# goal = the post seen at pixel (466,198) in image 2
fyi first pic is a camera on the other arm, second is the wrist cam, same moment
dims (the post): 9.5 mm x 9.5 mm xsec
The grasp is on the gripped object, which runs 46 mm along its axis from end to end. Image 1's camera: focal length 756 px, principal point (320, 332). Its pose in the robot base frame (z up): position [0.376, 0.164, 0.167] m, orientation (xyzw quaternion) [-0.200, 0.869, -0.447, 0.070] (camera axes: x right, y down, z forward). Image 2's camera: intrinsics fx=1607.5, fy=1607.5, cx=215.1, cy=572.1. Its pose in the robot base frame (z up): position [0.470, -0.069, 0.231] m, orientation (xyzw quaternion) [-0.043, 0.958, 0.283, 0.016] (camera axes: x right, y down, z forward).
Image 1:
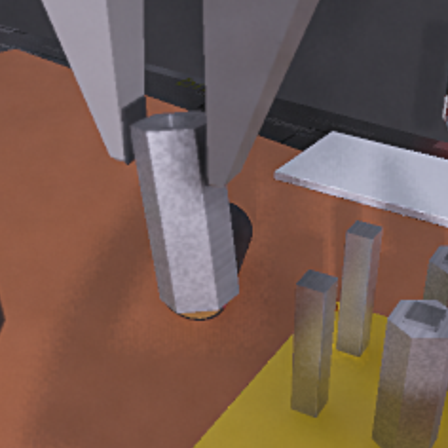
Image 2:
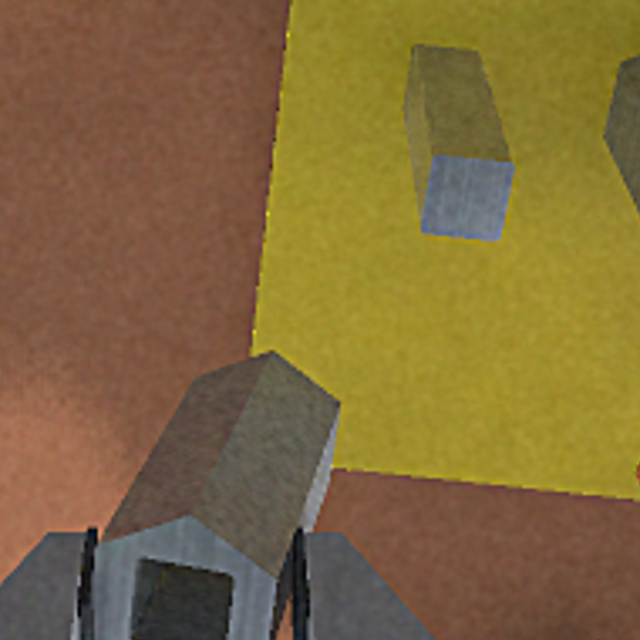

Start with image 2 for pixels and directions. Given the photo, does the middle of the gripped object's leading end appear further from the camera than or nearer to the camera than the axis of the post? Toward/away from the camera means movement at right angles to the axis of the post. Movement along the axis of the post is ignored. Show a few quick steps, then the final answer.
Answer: Image 2: leading end at (263, 428), post at (466, 198)
Image 1: leading end at (200, 296), post at (317, 281)
Let g be the gap along the axis, d the offset away from image 2's camera, and s the offset to the right in image 2
s ≈ -25.5 mm
In image 2 it looks 20.6 mm out along the axis: 0.35 g + 0.92 d + 0.18 s = 20.6
In image 1 it looks -6.1 mm out along the axis: 0.85 g - 0.52 d - 0.12 s = -6.1
Solving: g = 4.8 mm, d = 25.5 mm
So: Further

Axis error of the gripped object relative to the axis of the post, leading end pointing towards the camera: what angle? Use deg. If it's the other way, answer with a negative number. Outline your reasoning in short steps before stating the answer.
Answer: Leading end at (263, 428)
30 mm back along its center line: (213, 536)
If it were straight, that would be at (254, 558)
The difference has a component of 21.9 px nearer to the camera
At about 7.97 px/mm, that's 21.9 / 7.97 = 2.7 mm
Its back end leans asin(2.7 / 30) = 5° that way, so its leading end points further from the camera
So: -5

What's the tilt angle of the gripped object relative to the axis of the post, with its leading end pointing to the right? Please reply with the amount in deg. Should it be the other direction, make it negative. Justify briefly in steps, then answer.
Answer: Leading end at (263, 428)
30 mm back along its center line: (213, 536)
If it were straight, that would be at (254, 558)
The difference has a component of 39.1 px to the left
At about 9.32 px/mm, that's 39.1 / 9.32 = 4.2 mm
Its back end leans asin(4.2 / 30) = 8° that way, so its leading end points to the right
So: +8
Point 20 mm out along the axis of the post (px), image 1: (321, 219)
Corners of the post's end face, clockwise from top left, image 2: (432, 154), (515, 162), (500, 242), (419, 233)
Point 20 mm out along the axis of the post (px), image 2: (481, 264)
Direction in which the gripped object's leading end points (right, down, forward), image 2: [0.20, -0.46, 0.86]
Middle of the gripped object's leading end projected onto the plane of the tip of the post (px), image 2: (264, 409)
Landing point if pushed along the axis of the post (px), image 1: (200, 312)
